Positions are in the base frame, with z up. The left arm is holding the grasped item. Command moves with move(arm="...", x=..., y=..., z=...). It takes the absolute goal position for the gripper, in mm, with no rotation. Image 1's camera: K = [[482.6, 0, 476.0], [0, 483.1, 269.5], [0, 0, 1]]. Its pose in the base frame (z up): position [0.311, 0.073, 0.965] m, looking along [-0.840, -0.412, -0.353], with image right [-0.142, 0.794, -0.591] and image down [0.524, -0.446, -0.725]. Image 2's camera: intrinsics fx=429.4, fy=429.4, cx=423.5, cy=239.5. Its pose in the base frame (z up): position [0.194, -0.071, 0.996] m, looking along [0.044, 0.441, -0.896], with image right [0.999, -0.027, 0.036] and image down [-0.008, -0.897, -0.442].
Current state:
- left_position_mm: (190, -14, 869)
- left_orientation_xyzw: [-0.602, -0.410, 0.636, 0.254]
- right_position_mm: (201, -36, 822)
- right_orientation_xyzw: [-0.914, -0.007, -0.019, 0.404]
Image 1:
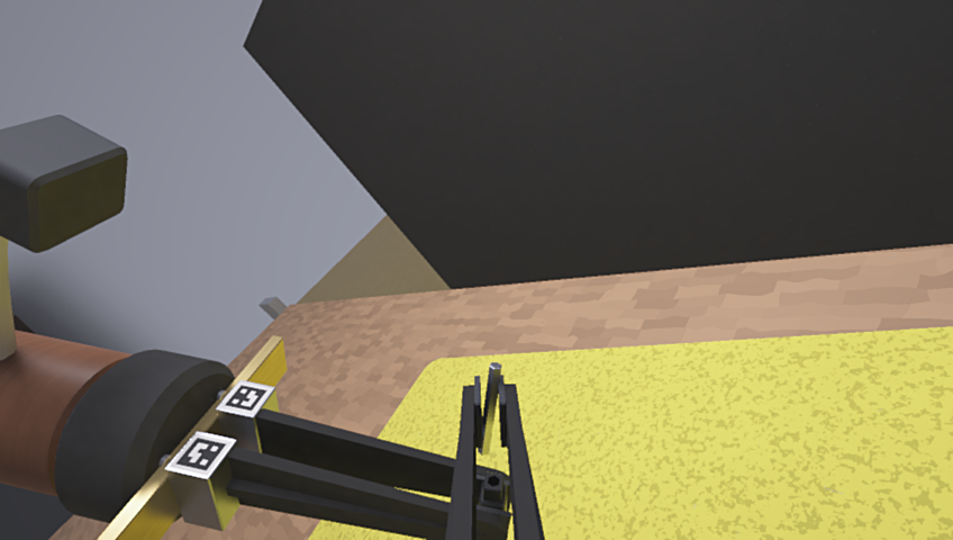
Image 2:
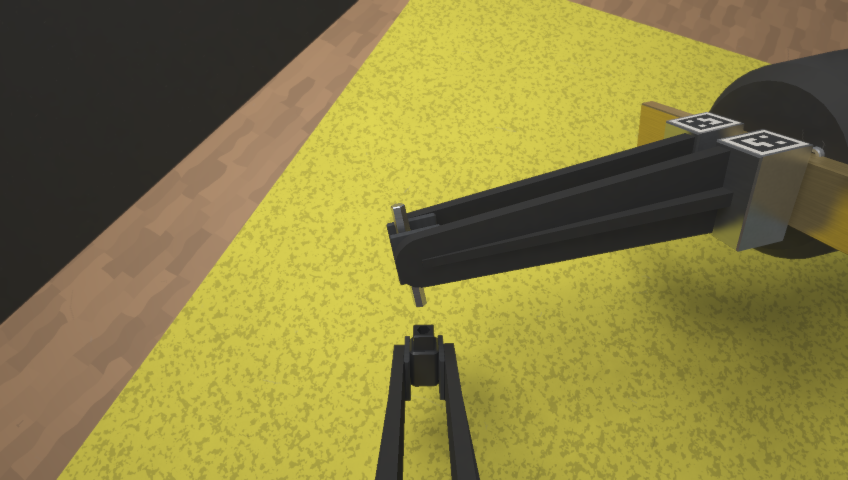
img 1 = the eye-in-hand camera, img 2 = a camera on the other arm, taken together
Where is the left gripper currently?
(190, -14, 869)

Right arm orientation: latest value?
[-0.914, -0.007, -0.019, 0.404]

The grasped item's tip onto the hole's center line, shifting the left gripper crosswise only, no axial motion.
move(arm="left", x=191, y=-11, z=867)
